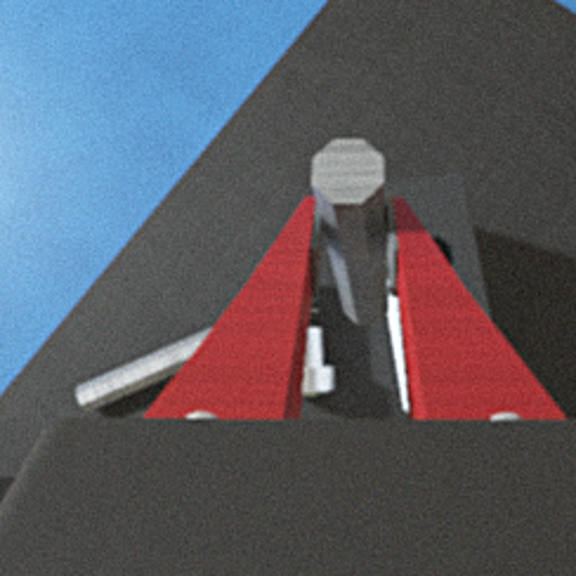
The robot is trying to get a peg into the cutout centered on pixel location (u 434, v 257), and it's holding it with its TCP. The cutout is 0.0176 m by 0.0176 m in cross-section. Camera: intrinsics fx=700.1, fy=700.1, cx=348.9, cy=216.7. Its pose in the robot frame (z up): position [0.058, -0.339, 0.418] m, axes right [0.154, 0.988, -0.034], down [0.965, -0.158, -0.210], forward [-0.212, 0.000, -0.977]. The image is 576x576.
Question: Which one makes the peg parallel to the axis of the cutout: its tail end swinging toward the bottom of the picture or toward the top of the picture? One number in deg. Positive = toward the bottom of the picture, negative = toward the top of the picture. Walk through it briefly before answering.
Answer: Lower end at (367, 303)
50 mm back along its center line: (359, 250)
If it were straight, that would be at (365, 286)
The difference has a component of 36.6 px toward the top of the picture
At about 3.61 px/mm, that's 36.6 / 3.61 = 10.1 mm
Its tail end leans asin(10.1 / 50) = 12° that way, so its lower end points toward the bottom of the picture
Final answer: +12

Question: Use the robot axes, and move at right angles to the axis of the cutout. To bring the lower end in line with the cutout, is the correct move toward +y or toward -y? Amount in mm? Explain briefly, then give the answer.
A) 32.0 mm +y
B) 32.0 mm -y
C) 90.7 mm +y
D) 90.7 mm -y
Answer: Move to the right ≈ 28.5 mm, along [0.15, 0.99, 0.00]
Move toward the bottom of the picture ≈ -25.1 mm, along [0.99, -0.15, 0.00]
y: 28.5 × 0.99 + -25.1 × -0.15 = 32.0 mm
Final answer: A

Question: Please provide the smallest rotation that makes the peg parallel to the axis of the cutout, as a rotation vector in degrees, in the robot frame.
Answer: [0, 12, 0]

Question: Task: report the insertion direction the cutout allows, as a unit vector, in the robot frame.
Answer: [0.00, 0.00, -1.00]

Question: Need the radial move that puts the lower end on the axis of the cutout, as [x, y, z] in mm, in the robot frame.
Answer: [-20.4, 32.0, 0.0]

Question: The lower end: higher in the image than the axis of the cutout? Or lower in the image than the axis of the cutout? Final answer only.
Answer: lower

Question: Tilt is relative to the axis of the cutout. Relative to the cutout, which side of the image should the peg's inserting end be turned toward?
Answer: Left

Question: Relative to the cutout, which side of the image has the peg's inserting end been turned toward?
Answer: Right

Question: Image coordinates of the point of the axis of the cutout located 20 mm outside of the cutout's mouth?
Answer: (438, 249)

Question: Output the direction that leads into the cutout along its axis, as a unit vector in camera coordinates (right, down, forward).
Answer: [0.03, 0.21, 0.98]

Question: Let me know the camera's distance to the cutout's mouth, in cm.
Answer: 30.5 cm

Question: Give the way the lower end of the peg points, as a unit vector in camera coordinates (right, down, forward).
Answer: [0.07, 0.40, 0.91]

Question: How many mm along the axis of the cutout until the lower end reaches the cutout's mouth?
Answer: Unclear from nearly end-on: roughly 39 to 70 mm. A look from the side would help.

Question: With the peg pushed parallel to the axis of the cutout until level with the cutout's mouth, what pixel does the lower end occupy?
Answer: (368, 315)
